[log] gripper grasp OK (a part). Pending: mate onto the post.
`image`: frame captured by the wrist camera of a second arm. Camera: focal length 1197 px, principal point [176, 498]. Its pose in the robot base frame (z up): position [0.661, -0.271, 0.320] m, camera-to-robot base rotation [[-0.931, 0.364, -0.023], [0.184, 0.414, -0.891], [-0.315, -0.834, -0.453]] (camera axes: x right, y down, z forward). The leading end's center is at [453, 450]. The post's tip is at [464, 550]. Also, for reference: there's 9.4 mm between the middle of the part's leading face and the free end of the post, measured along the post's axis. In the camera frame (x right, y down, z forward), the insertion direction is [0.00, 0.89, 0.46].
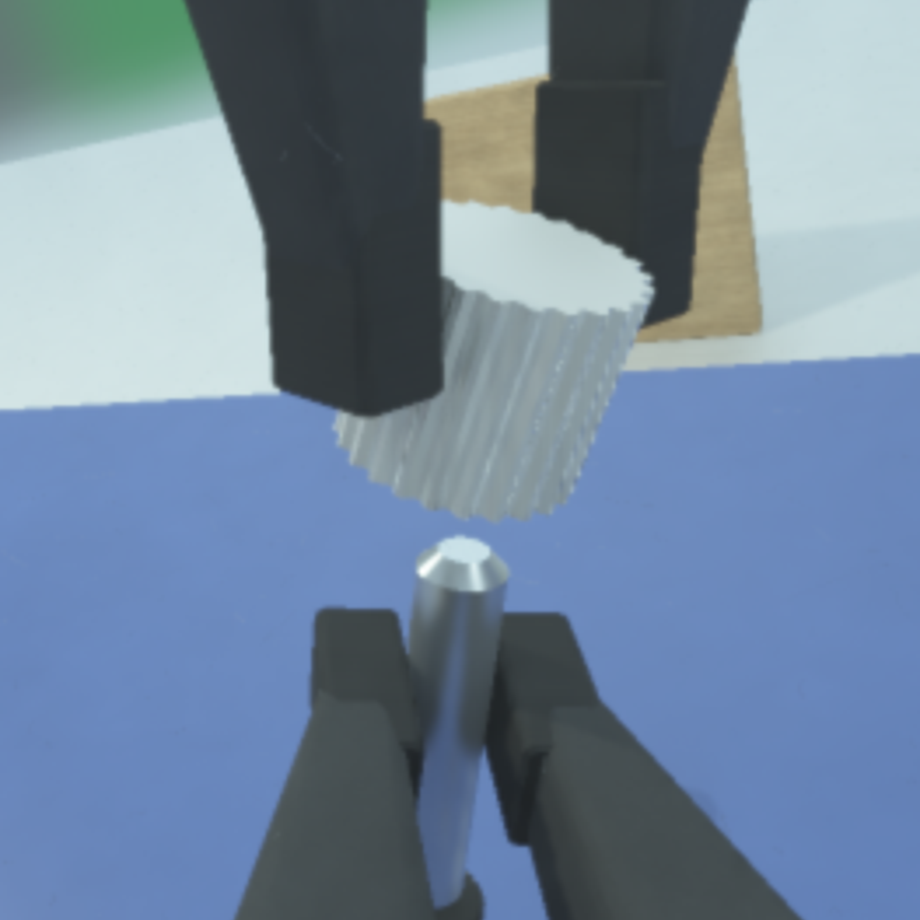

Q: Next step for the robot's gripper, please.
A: Swing the part's back end 10° to the left and 5° further from the camera, pivoting on its leading end. Move the part 2 mm to the right and 2 mm nearer to the camera. Then push it straight on.
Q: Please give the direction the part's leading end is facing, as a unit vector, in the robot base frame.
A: [0.42, -0.19, -0.89]
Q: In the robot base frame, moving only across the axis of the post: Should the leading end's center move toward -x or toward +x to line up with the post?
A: -x
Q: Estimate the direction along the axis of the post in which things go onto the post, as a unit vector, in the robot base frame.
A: [0.31, -0.04, -0.95]
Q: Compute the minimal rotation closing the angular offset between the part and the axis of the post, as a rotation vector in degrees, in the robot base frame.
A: [9, 7, 3]
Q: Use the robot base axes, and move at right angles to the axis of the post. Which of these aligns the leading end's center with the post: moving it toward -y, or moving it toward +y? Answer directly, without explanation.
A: +y
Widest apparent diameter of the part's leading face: 228 px
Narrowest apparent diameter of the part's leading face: 109 px
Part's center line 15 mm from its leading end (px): [499, 310]
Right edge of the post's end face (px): [490, 553]
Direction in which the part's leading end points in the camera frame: [-0.14, 0.81, 0.56]
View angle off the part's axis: 61°
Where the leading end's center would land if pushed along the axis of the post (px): [443, 535]
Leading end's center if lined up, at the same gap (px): [475, 463]
